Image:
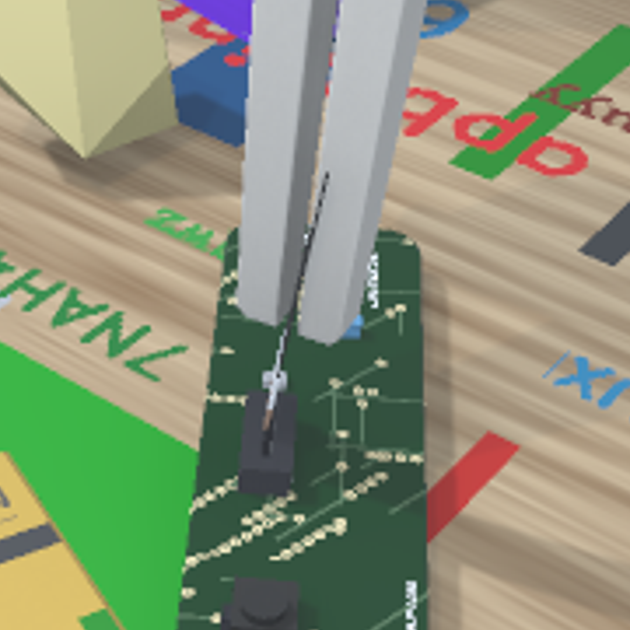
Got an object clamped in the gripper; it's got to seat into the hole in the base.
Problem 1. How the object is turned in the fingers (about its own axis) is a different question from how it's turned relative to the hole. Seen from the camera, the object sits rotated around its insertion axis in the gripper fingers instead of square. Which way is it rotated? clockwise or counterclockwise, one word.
counterclockwise

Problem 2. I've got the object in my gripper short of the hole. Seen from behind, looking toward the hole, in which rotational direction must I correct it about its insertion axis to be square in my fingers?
Clockwise

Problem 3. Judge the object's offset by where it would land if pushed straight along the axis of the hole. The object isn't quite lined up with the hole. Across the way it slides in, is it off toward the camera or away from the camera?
away

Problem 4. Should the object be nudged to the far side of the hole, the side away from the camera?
No

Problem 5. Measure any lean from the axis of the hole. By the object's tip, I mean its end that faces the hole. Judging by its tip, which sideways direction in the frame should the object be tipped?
Right

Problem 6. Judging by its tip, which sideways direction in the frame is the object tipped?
Left

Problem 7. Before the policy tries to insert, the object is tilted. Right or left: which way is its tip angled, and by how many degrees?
Left, 5.2 degrees
